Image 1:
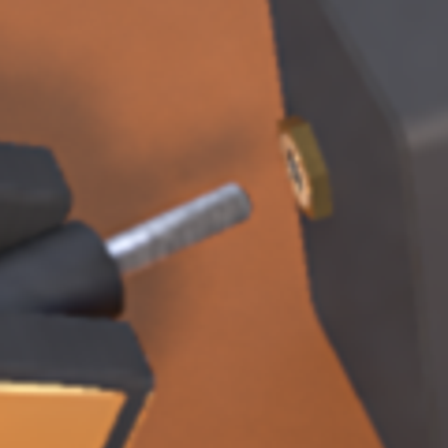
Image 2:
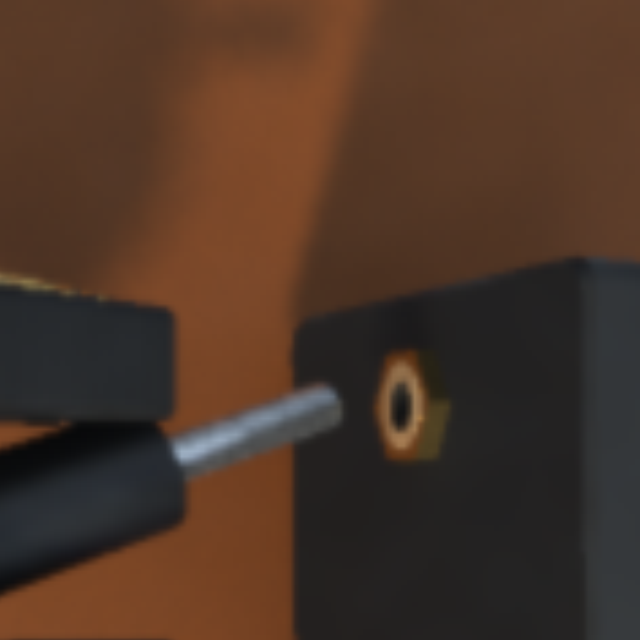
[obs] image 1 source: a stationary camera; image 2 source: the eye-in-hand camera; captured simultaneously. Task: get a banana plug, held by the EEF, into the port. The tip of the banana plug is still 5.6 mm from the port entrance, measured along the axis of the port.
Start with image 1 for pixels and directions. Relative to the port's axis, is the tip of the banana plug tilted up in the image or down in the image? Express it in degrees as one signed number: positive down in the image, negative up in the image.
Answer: -7

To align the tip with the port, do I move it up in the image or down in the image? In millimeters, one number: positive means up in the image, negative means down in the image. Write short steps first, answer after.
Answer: Tip at [243, 200], port at [295, 170]
Gap along the axis ≈ 5.6 mm
Pushed straight in, it lands at [296, 183]
Its miss has a component of 13.5 px down in the image
Scale that way ≈ 10.09 px/mm
Offset = 13.5 / 10.09 = 1.3 mm
So: 1.3

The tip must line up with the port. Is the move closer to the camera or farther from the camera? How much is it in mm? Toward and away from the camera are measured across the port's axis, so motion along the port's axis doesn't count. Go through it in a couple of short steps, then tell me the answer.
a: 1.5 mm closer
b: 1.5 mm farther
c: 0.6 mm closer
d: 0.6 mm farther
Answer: Image 1: tip at [243, 200], port at [295, 170]
Image 2: tip at [331, 402], port at [401, 406]
Let g be the gap along the axis, d the offset away from image 1's camera, and s the offset downward in image 1
s ≈ 1.3 mm
In image 1 it looks 5.8 mm out along the axis: 0.98 g + 0.18 d = 5.8
In image 2 it looks -0.1 mm across the axis (down is positive): -0.68 d + 0.73 s = -0.1
Solving: g = 5.6 mm, d = 1.5 mm
So: a

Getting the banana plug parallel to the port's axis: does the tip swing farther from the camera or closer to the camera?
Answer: closer
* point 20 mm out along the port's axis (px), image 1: [100, 229]
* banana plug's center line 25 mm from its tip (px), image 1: [31, 298]
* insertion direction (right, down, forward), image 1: [0.91, -0.30, 0.29]
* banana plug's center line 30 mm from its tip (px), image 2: [9, 518]
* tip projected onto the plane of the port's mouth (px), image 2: [391, 404]
